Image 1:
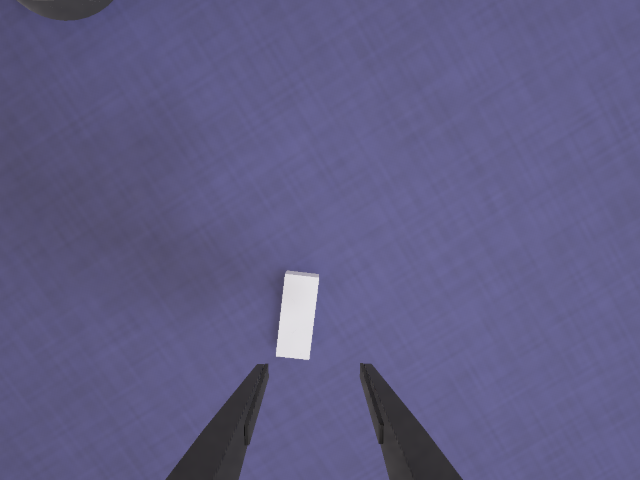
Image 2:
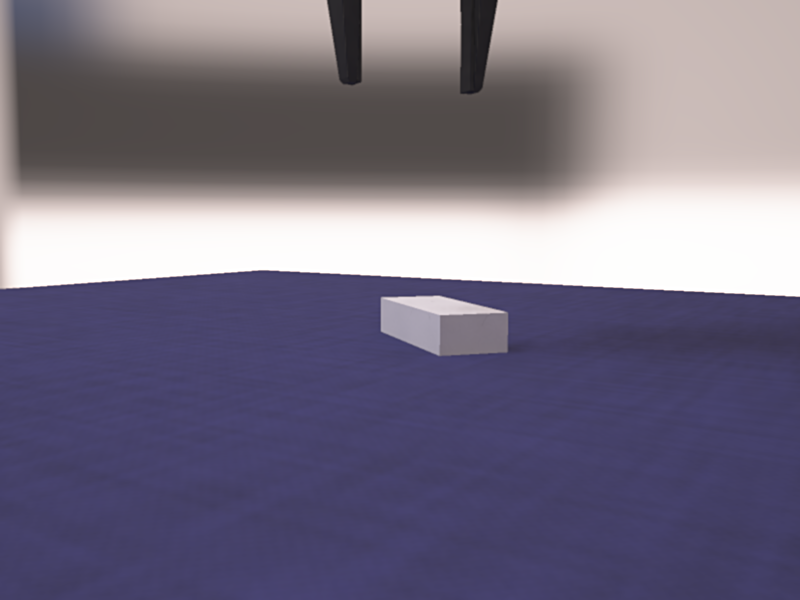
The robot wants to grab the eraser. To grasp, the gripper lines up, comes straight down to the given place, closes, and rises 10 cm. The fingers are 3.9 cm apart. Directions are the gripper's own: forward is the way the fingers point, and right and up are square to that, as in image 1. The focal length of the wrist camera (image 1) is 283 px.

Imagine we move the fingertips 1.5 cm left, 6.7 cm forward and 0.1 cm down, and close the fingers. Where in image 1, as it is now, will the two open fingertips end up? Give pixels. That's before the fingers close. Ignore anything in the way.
(262, 317) and (321, 317)

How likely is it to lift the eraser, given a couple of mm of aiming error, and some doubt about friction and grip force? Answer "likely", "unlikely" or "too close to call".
unlikely
